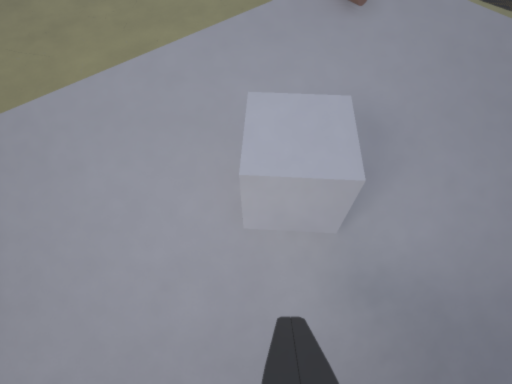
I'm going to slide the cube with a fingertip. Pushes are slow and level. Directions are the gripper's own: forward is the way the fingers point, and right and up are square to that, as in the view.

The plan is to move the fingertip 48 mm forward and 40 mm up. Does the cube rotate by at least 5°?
Yes.
